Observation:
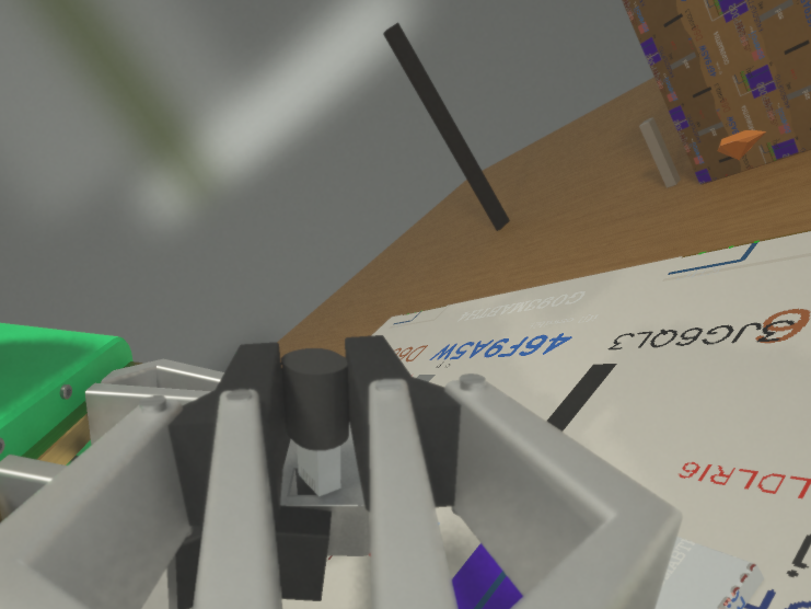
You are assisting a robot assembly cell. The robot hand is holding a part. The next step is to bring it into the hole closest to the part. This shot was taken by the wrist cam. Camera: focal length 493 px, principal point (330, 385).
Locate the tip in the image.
(319, 482)
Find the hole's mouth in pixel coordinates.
(305, 481)
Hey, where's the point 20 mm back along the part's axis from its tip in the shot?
(316, 417)
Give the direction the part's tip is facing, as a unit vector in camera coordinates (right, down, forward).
[0.02, 0.91, 0.41]
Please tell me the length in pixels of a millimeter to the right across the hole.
3.7
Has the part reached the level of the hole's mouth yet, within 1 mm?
yes
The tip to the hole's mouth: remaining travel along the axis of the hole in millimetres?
0.3 mm
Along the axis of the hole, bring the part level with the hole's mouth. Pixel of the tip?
(319, 482)
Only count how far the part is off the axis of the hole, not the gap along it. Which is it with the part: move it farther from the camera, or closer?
Move it farther from the camera, 1.2 mm.
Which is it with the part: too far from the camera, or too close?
Too close to the camera, 1.2 mm.
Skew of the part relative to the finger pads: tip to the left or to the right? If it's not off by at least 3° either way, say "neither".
neither
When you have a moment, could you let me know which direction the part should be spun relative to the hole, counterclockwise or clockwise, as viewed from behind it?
Clockwise
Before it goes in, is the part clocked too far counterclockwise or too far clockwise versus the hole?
counterclockwise
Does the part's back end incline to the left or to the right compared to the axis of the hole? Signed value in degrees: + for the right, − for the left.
1
